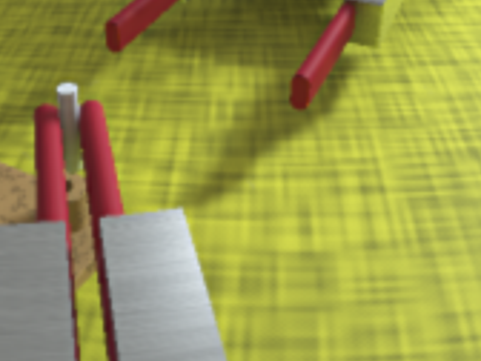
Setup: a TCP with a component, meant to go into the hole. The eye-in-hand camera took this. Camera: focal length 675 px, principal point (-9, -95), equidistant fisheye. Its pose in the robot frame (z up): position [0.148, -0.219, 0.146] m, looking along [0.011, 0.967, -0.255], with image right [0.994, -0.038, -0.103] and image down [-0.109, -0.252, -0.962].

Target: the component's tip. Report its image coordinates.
(72, 172)
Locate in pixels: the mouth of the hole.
(62, 186)
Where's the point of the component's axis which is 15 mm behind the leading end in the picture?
(69, 129)
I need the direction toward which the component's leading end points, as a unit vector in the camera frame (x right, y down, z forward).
[0.11, 0.96, 0.25]
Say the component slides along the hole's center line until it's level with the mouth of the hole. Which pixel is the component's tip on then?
(73, 189)
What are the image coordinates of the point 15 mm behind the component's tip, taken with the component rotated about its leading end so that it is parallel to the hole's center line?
(70, 129)
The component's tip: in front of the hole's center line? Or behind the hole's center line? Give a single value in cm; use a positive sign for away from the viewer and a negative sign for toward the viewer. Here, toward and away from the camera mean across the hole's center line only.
-0.2
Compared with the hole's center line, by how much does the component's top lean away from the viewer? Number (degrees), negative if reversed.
0
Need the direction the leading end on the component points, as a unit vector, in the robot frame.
[0.01, 0.00, -1.00]
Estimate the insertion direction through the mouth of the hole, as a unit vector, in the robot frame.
[0.00, 0.00, -1.00]
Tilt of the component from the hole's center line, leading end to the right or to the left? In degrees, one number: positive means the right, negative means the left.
0
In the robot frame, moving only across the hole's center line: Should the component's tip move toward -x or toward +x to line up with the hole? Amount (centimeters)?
0.3 cm -x
